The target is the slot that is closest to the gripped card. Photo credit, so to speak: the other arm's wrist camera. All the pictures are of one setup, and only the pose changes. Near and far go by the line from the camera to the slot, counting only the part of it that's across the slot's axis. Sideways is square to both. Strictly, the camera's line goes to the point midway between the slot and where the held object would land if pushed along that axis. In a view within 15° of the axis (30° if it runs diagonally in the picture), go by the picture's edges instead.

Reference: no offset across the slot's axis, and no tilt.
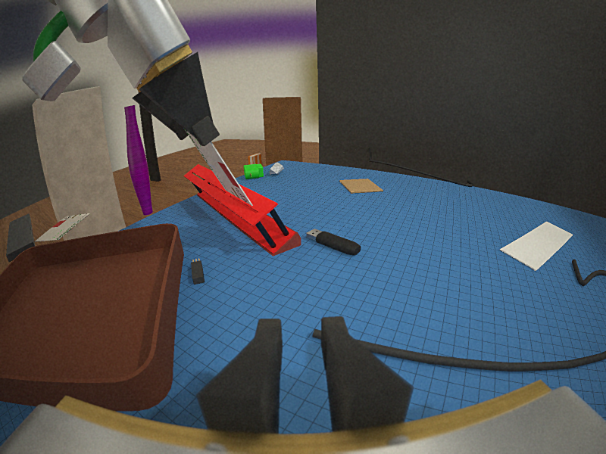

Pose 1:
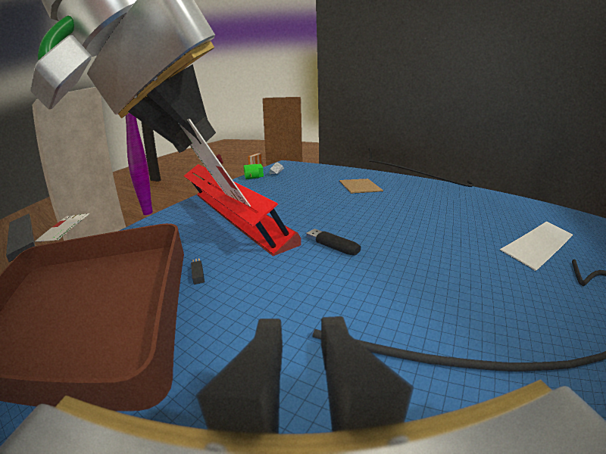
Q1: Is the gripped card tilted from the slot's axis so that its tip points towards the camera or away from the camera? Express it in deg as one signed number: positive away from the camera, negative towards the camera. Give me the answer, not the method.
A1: -2.4

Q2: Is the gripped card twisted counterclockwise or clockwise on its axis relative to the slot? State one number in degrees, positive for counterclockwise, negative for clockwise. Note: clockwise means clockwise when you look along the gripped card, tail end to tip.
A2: +1.3

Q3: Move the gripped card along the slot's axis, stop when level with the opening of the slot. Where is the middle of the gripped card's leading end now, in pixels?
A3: (237, 200)

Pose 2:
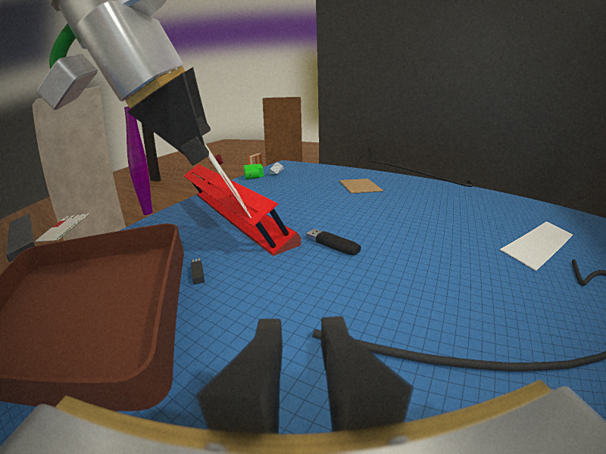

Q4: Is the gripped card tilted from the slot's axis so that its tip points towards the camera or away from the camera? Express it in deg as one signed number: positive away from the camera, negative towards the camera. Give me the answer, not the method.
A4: -0.5

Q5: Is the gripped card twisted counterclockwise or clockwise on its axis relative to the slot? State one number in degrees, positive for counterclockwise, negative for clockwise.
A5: -15.0

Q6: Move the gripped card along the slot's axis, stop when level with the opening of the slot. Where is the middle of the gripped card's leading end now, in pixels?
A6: (243, 204)

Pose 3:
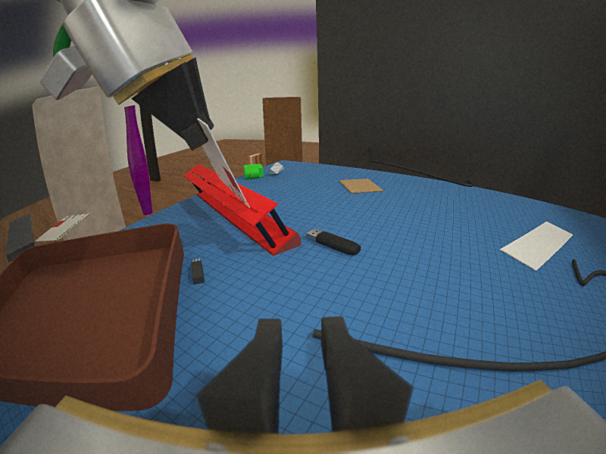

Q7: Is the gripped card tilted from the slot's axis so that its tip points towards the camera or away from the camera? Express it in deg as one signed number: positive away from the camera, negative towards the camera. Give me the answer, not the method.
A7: +16.9

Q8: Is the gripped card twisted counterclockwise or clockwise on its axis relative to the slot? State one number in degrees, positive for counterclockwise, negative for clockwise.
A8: -3.8

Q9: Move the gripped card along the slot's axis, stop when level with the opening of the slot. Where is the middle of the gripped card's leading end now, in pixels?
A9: (238, 199)

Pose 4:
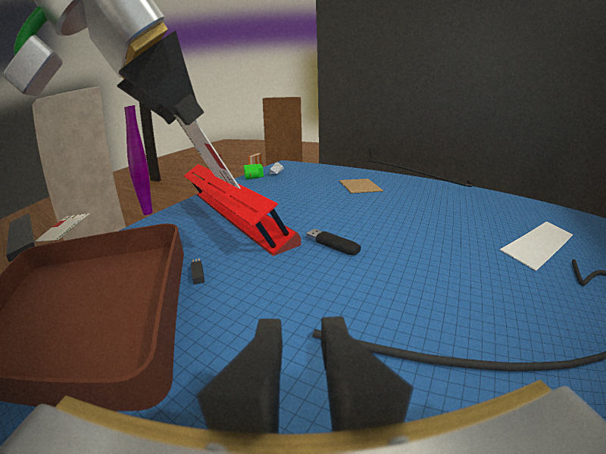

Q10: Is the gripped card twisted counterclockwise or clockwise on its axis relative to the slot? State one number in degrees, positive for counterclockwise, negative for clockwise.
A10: 0.0

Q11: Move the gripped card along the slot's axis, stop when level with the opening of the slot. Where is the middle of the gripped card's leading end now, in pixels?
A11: (241, 203)

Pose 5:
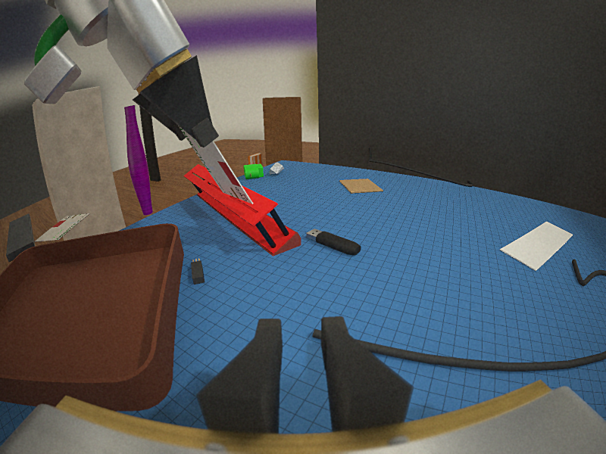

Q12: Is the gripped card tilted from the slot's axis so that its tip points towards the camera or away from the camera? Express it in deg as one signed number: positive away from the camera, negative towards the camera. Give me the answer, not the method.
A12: -0.8

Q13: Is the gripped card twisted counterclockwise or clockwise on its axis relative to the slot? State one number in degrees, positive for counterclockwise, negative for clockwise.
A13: +5.0

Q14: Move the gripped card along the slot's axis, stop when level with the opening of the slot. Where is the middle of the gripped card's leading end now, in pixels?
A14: (240, 202)

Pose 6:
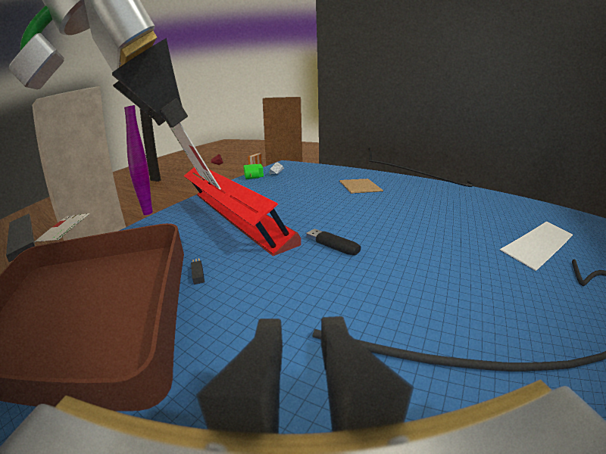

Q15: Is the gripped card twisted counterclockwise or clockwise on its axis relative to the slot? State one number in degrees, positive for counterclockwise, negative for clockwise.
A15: -0.9

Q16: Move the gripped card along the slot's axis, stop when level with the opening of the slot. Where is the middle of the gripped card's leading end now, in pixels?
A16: (226, 204)
